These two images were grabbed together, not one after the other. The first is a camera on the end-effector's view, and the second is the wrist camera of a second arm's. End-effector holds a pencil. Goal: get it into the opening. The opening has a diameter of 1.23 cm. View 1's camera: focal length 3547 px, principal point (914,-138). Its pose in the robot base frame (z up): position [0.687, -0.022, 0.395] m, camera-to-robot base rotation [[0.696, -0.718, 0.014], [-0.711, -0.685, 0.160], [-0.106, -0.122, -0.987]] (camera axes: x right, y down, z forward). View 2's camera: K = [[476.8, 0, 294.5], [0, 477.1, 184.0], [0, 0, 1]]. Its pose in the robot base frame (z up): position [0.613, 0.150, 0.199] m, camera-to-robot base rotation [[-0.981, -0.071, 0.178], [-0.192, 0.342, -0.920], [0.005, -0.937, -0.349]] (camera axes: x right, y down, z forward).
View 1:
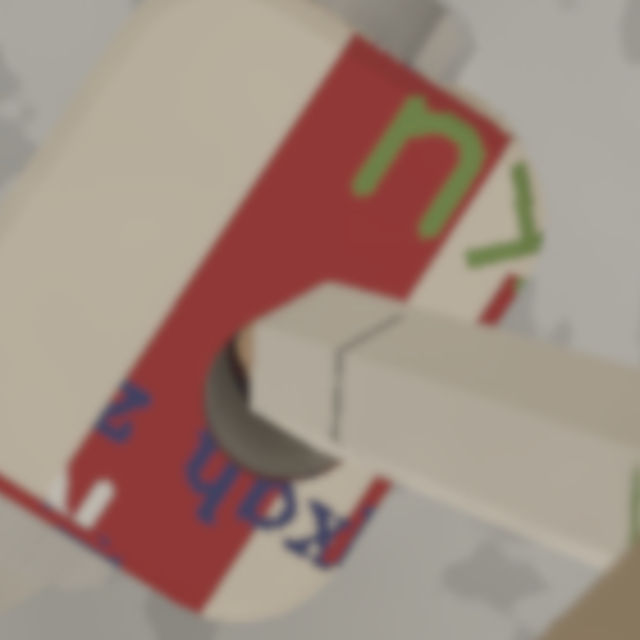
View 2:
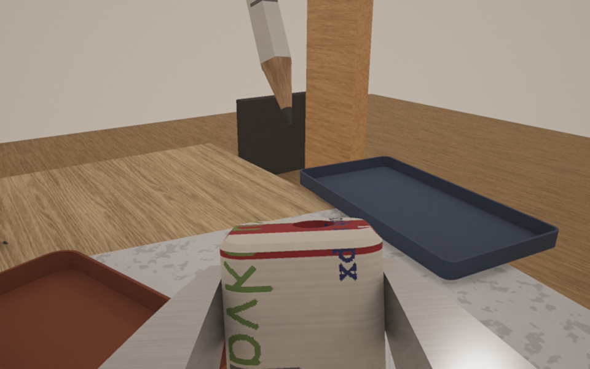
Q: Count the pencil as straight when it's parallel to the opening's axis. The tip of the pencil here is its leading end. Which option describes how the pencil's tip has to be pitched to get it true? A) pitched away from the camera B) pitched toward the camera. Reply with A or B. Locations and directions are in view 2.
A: A
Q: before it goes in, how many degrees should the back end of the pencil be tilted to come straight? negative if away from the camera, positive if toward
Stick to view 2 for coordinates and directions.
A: +15°
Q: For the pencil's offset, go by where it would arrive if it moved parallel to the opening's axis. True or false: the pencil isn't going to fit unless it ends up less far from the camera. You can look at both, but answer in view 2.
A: False
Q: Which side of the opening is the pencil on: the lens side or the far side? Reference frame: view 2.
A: the lens side
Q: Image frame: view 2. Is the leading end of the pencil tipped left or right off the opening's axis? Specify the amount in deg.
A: 10° right
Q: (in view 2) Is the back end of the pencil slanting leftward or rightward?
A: It slants leftward.
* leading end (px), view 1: (242,337)
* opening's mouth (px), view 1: (288,398)
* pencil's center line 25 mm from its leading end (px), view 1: (358,378)
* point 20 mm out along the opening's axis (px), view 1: (277,436)
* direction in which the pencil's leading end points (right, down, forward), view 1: [-0.44, 0.03, 0.90]
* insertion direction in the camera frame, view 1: [-0.14, 0.02, 0.99]
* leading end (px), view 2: (290,124)
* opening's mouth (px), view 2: (313,223)
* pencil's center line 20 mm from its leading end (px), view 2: (274,56)
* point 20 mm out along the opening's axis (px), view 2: (310,155)
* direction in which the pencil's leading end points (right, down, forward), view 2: [0.22, 0.96, -0.17]
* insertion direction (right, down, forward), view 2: [0.05, 0.99, 0.10]
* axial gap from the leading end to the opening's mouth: 29 mm
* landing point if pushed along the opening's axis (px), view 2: (295,228)
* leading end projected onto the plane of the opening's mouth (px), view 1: (262,293)
